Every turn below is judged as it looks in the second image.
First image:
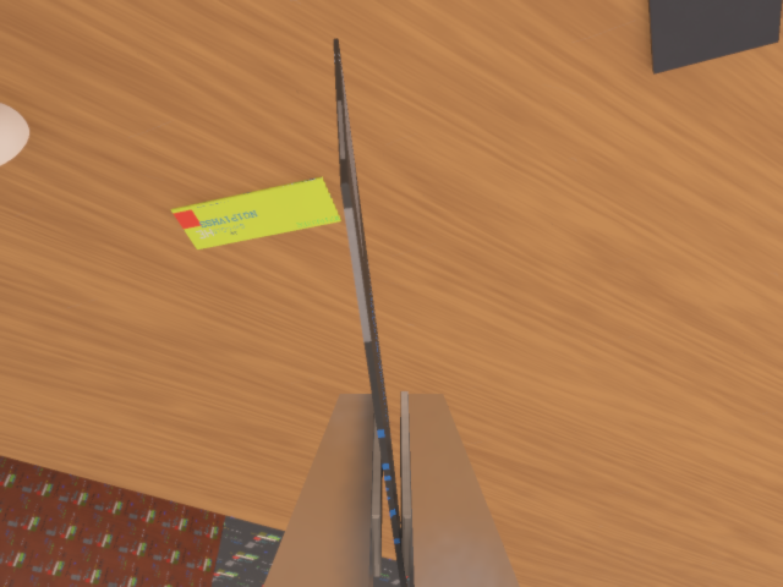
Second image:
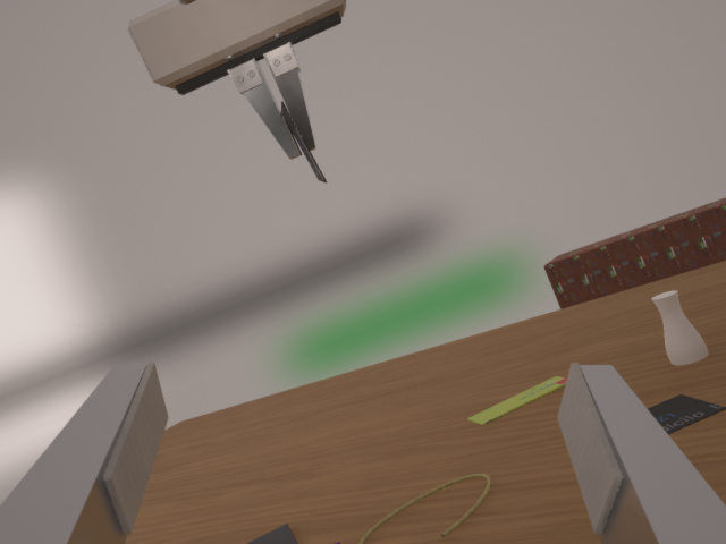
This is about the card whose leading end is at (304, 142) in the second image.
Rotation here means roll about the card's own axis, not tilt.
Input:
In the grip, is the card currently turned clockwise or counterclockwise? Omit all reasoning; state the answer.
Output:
counterclockwise

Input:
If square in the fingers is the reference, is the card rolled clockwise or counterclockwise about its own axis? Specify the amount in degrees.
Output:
5° counterclockwise
